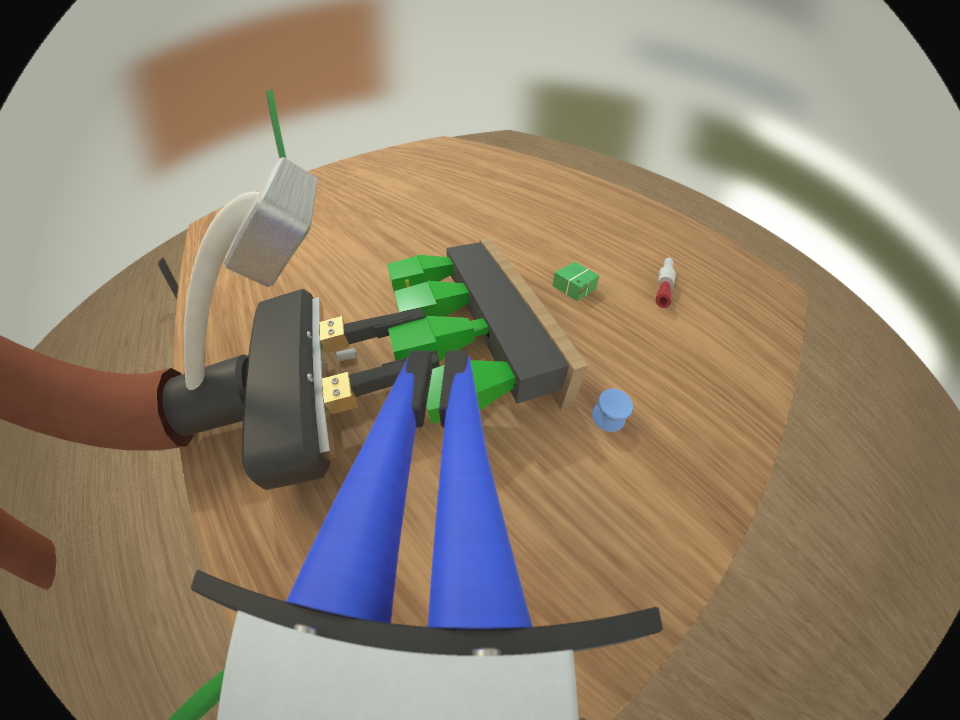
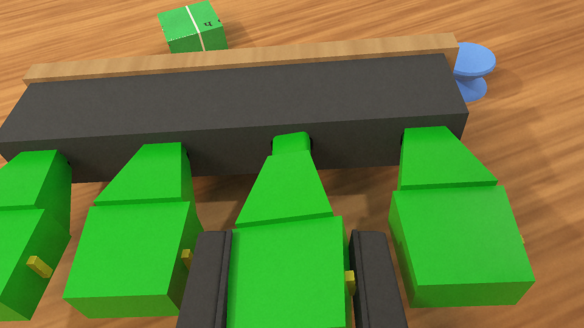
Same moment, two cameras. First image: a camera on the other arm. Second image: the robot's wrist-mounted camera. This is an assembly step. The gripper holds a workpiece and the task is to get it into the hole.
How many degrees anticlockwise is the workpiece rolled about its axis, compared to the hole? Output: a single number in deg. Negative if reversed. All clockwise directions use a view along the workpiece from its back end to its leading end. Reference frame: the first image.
+8

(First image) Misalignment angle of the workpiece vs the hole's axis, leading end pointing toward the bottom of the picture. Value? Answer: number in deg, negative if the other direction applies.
0

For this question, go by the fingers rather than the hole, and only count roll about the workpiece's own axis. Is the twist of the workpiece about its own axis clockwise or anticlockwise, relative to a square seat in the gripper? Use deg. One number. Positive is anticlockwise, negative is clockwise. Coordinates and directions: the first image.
+13
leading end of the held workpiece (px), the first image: (485, 325)
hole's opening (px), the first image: (485, 328)
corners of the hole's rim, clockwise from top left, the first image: (482, 318), (489, 330), (489, 339), (482, 326)
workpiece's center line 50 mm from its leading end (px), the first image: (411, 343)
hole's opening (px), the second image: (292, 145)
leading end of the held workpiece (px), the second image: (291, 139)
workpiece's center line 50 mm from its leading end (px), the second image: (291, 288)
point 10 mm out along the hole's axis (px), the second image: (292, 169)
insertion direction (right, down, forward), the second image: [0.00, -0.76, 0.65]
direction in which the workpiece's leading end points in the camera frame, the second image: [0.00, -0.76, 0.65]
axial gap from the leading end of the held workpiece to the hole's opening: 0.1 mm
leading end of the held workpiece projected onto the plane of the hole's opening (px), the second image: (291, 139)
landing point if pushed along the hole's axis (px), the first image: (485, 325)
